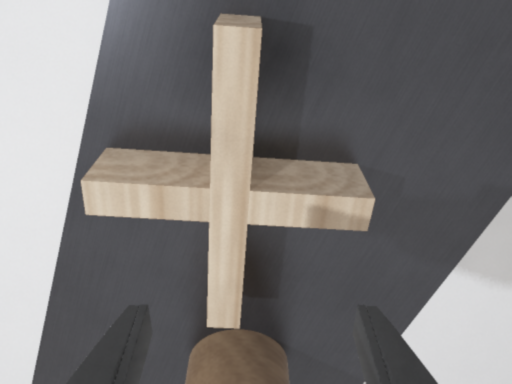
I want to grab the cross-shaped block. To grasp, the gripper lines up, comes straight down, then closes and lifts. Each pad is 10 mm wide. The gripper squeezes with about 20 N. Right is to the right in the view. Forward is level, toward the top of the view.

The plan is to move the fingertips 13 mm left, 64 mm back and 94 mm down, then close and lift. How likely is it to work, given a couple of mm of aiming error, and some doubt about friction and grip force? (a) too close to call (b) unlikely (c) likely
c

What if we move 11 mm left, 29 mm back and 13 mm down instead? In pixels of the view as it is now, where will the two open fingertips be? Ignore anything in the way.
(136, 355) and (298, 355)
